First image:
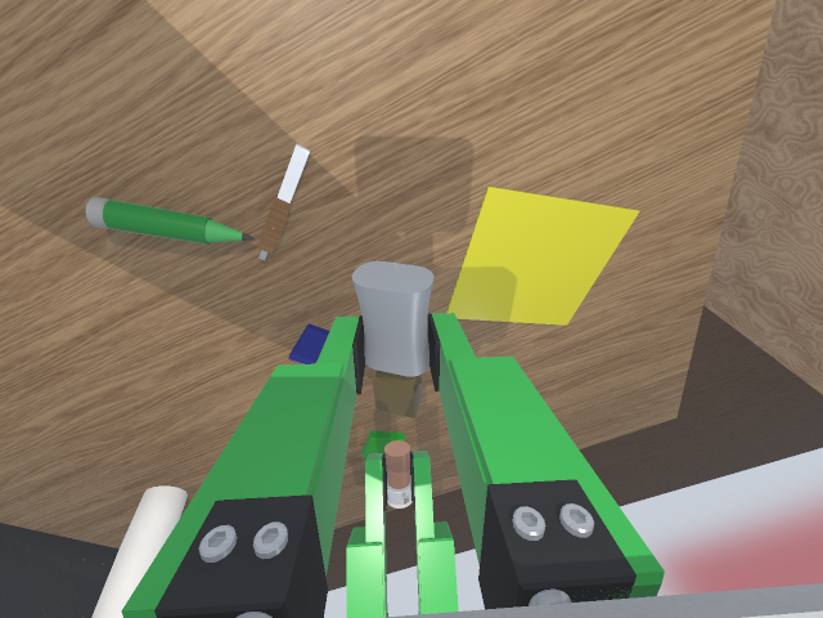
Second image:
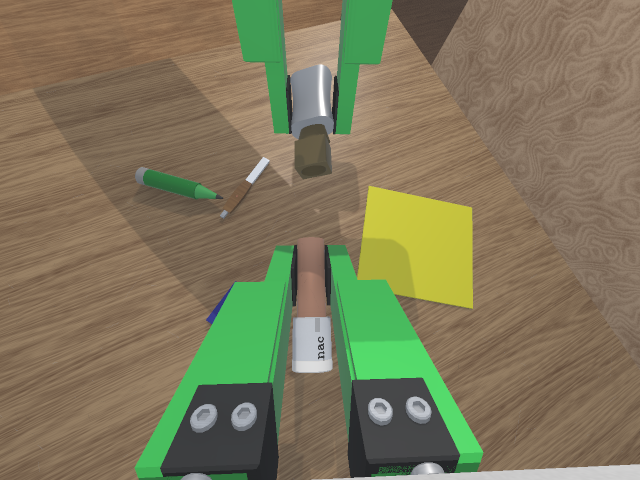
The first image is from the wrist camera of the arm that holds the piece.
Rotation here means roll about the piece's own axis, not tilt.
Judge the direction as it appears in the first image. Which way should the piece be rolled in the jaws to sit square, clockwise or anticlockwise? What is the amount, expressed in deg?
19° anticlockwise
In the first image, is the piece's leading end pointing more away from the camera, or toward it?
away
